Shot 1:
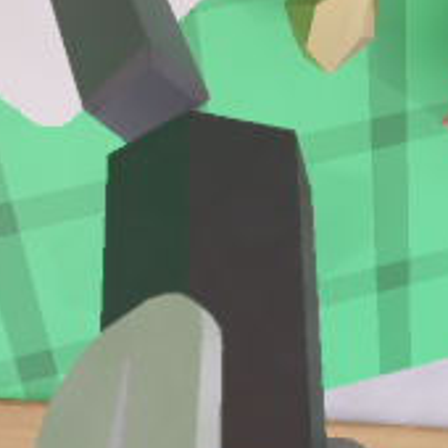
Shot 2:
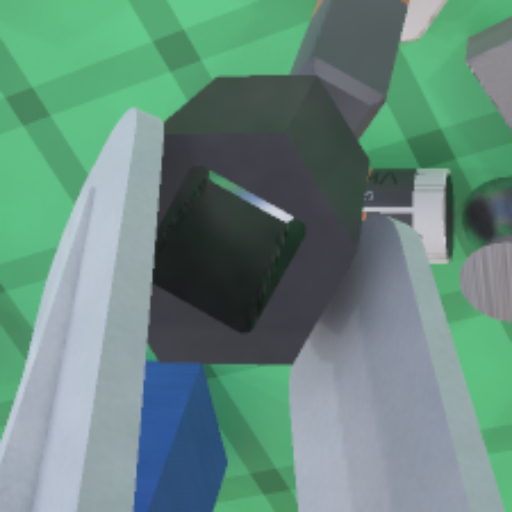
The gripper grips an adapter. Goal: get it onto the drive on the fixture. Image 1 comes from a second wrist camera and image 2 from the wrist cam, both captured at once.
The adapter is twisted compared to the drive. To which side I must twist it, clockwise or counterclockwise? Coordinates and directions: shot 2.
Clockwise

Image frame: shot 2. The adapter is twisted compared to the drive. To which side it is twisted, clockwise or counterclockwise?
Counterclockwise

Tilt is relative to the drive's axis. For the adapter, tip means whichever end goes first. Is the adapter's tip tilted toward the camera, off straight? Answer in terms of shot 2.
No.

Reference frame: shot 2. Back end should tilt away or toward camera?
away

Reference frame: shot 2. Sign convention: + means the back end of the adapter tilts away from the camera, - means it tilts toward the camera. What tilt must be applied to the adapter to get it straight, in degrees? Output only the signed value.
+23

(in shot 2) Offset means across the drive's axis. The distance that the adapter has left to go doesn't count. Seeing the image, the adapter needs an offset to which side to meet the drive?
The right

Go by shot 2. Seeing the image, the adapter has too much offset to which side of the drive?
The left

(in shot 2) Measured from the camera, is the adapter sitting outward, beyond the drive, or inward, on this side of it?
Outward

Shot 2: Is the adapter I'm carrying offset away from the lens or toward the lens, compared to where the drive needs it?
It's offset away from the lens.

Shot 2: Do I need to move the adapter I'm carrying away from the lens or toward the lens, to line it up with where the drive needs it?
I need to move it toward the lens.
